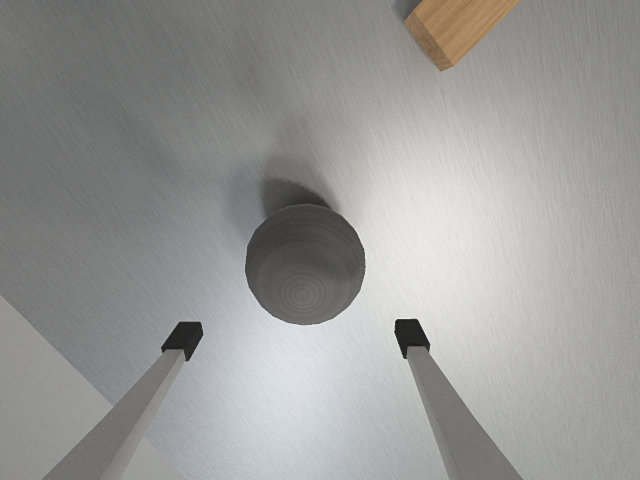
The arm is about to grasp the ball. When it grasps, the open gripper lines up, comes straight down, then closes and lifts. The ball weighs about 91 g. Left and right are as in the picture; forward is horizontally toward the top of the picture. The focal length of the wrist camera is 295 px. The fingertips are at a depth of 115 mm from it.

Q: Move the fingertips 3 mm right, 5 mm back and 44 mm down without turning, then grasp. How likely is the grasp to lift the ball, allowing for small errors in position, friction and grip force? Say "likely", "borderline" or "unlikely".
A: borderline

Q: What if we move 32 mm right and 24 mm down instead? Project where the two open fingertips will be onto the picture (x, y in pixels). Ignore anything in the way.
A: (289, 295) and (450, 293)

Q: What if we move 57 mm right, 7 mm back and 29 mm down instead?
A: (342, 301) and (496, 299)
